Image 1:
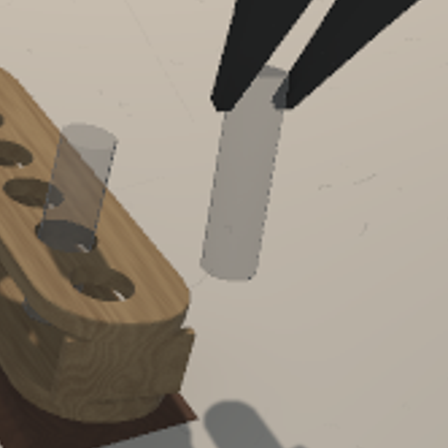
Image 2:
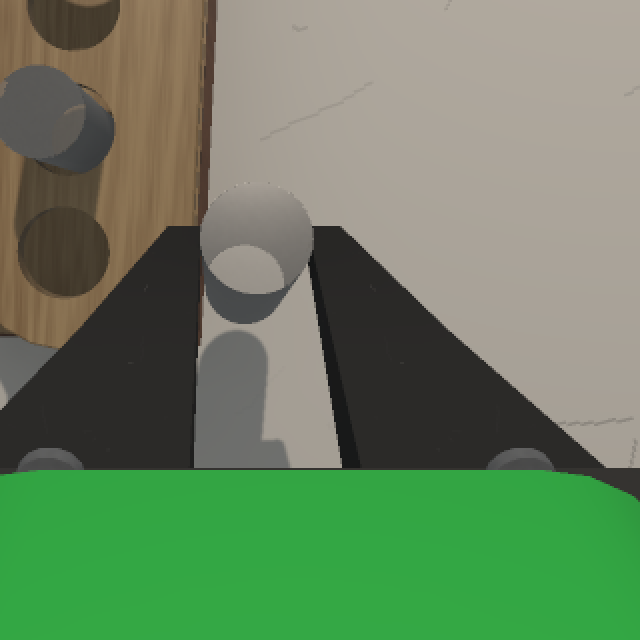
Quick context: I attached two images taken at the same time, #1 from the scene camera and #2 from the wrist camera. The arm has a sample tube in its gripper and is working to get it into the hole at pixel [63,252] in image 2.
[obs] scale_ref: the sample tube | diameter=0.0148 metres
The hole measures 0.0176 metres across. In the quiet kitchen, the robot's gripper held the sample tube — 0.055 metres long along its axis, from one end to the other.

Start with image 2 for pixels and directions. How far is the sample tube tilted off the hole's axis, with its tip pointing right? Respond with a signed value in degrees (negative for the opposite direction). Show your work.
Tip at [244, 285]
50 mm back along its center line: [255, 243]
If it were straight, that would be at [253, 312]
The difference has a component of 1.5 px right
At about 7.44 px/mm, that's 1.5 / 7.44 = 0.2 mm
Its tail end leans asin(0.2 / 50) = 0° that way
=> 0
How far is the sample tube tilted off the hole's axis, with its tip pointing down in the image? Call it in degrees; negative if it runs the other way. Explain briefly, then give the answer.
Tip at [244, 285]
50 mm back along its center line: [255, 243]
If it were straight, that would be at [253, 312]
The difference has a component of 68.4 px up in the image
At about 7.43 px/mm, that's 68.4 / 7.43 = 9.2 mm
Its tail end leans asin(9.2 / 50) = 11° that way, so its tip points down in the image
=> 11
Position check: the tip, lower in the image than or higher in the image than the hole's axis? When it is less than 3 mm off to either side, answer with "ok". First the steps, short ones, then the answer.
Tip at [244, 285], hole at [63, 252]
Gap along the axis ≈ 4.3 mm
Pushed straight in, it lands at [243, 283]
Its miss has a component of 30.6 px down in the image
Scale that way ≈ 5.24 px/mm
Offset = 30.6 / 5.24 = 5.8 mm
=> Lower
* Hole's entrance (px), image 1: [101, 282]
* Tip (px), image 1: [227, 271]
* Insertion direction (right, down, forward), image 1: [-0.20, 0.87, 0.45]
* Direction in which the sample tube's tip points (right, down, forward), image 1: [-0.12, 0.95, 0.30]
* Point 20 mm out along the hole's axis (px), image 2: [44, 257]
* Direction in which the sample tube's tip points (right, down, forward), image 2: [0.00, 0.14, 0.99]
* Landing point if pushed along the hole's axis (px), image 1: [223, 285]
